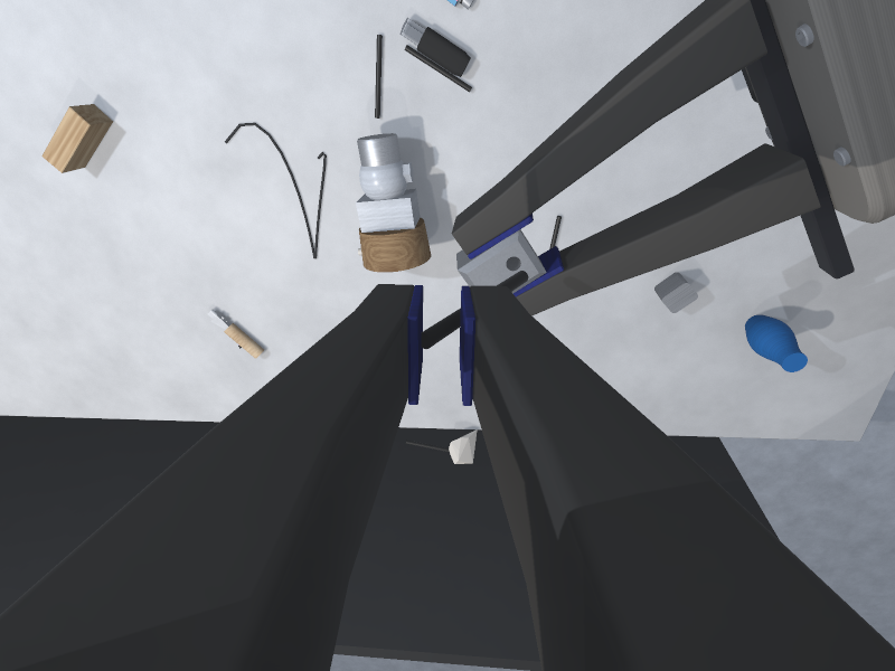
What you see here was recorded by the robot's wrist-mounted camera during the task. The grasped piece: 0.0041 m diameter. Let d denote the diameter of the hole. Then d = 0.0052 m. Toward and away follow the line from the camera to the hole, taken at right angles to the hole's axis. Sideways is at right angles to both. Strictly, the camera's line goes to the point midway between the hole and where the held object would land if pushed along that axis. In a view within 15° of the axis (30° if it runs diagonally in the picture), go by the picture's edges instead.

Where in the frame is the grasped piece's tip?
(522, 276)

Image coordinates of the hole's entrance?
(513, 263)

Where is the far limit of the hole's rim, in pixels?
(516, 270)

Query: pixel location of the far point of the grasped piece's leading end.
(524, 282)

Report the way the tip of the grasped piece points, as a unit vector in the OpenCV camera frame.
[0.53, -0.36, 0.77]

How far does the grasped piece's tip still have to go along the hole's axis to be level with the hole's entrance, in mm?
12.6 mm

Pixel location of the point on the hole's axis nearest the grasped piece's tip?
(518, 276)

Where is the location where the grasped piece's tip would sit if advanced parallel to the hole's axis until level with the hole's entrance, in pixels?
(517, 263)

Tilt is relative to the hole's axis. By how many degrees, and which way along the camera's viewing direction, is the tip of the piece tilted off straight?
16.2° away from the camera

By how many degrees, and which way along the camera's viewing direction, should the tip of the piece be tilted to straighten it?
16.2° toward the camera

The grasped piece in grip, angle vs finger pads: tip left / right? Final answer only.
right
